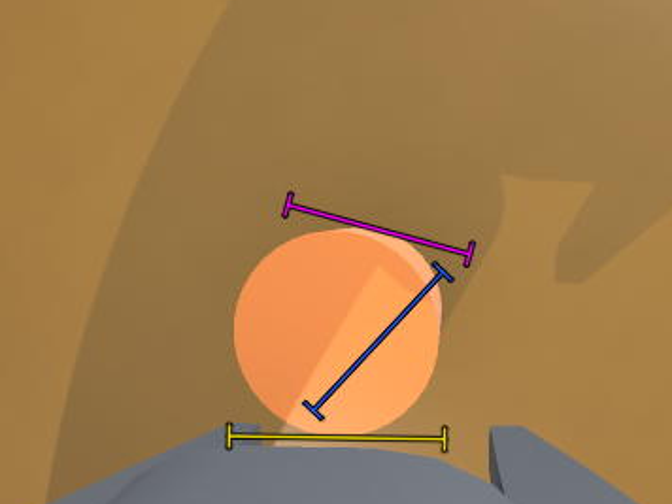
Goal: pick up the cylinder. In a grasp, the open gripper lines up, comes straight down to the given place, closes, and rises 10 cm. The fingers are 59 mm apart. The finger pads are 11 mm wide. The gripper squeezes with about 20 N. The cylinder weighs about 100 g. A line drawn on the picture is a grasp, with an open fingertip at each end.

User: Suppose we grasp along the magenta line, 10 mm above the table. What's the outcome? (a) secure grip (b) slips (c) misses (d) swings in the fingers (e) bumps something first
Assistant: b
